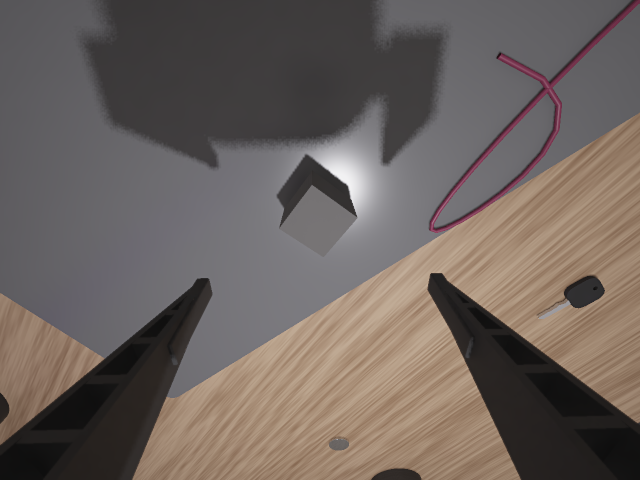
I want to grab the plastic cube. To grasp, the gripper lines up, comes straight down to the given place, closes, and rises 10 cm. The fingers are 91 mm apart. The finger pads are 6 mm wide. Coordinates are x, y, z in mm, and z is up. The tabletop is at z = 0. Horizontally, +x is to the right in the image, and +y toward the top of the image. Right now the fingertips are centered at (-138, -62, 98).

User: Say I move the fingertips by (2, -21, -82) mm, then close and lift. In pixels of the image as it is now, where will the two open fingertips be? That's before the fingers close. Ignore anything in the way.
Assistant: (256, 241) and (386, 239)

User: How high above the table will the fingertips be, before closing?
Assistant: 16 mm

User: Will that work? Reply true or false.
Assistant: false
